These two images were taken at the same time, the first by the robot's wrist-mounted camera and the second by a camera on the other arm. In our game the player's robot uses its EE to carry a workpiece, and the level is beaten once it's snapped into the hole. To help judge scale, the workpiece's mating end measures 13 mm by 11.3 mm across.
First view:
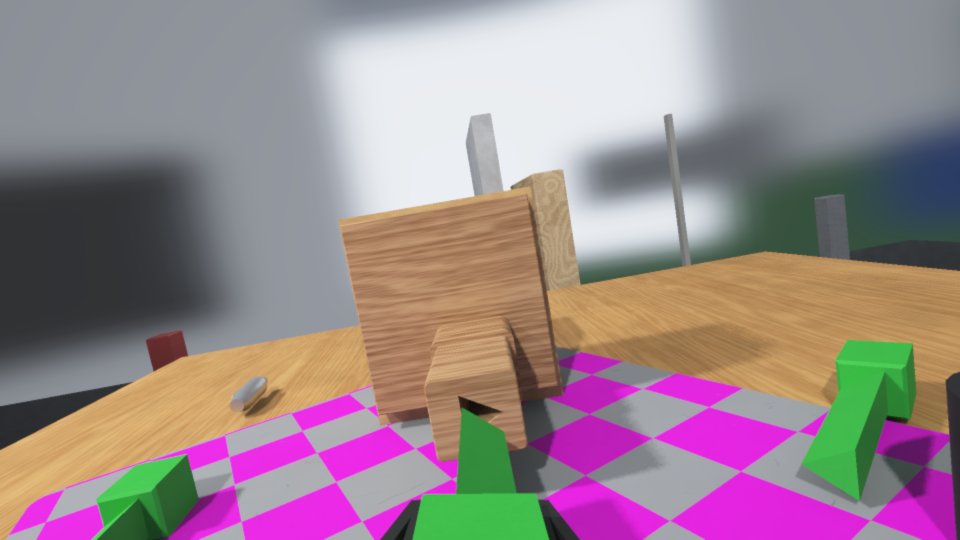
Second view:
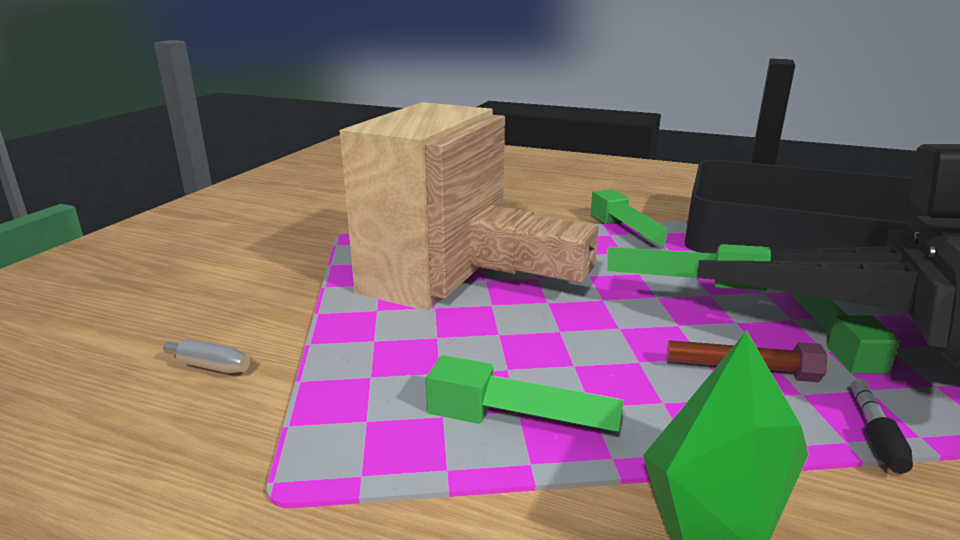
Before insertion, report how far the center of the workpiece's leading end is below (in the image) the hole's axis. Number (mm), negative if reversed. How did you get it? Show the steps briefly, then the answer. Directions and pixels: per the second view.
Tip at [609, 257], hole at [590, 254]
Gap along the axis ≈ 10.1 mm
Pushed straight in, it lands at [590, 254]
Its miss has a component of 0.1 px toward the top of the picture
Scale that way ≈ 1.89 px/mm
Offset = 0.1 / 1.89 = 0.1 mm
=> -0.1

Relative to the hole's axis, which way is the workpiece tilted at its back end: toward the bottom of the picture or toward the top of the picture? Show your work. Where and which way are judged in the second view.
Tip at [609, 257]
30 mm back along its center line: [668, 261]
If it were straight, that would be at [667, 267]
The difference has a component of 6.3 px toward the top of the picture
At about 1.98 px/mm, that's 6.3 / 1.98 = 3.2 mm
Its back end leans asin(3.2 / 30) = 6° that way, so its tip points toward the bottom of the picture
=> up

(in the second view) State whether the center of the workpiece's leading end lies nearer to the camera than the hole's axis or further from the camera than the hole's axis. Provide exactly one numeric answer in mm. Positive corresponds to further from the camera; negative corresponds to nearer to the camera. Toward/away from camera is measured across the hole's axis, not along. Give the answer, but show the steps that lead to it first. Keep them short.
The second view: tip at [609, 257], hole at [590, 254]
The first view: tip at [476, 431], hole at [475, 416]
Let g be the gap along the axis, d the offset away from the second view's camera, and s the offset downward in the second view
s ≈ 0.0 mm
In the second view it looks 9.8 mm out along the axis: 0.97 g + 0.23 d = 9.8
In the first view it looks 0.1 mm across the axis (right is positive): 0.97 d - 0.23 s = 0.1
Solving: g = 10.1 mm, d = 0.1 mm
=> +0.1

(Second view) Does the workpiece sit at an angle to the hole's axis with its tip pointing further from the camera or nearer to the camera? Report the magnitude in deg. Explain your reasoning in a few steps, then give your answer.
If it were straight, the workpiece would be seen about 78° from end-on
It's seen about 78° from end-on
Its back end leans 78 - 78 = 0°
=> 0°

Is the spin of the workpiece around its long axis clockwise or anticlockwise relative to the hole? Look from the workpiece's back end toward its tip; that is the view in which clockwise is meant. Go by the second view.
clockwise

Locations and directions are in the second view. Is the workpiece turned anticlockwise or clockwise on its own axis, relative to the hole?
clockwise
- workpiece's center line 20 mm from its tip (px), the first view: [476, 462]
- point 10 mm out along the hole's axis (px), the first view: [475, 431]
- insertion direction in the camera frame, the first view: [0.00, -0.11, 0.99]
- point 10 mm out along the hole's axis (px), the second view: [608, 257]
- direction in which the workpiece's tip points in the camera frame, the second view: [-0.92, -0.08, 0.40]
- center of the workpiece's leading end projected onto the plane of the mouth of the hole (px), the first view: [476, 416]

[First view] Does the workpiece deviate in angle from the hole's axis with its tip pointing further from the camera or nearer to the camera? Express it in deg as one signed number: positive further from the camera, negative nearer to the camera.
+6
